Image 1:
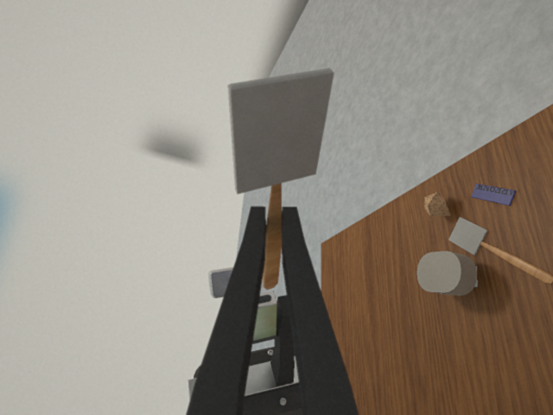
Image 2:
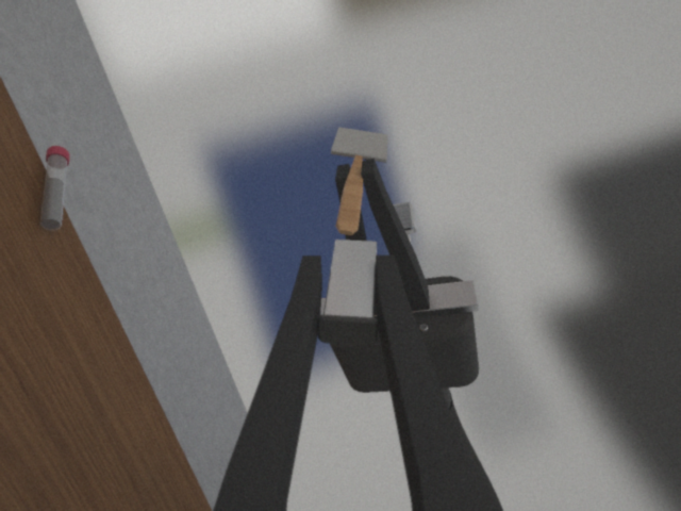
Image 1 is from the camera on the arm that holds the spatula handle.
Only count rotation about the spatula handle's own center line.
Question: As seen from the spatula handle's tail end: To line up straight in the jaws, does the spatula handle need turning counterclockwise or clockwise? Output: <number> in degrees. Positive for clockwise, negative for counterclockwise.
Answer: 22
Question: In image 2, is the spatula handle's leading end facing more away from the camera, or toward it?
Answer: Toward
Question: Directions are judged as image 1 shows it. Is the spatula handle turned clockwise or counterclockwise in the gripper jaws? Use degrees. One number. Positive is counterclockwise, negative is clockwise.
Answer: 22
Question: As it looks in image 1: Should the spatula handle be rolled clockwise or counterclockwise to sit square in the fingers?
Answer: Clockwise
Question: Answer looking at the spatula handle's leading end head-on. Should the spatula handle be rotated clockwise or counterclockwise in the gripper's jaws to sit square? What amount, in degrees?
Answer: 22° counterclockwise
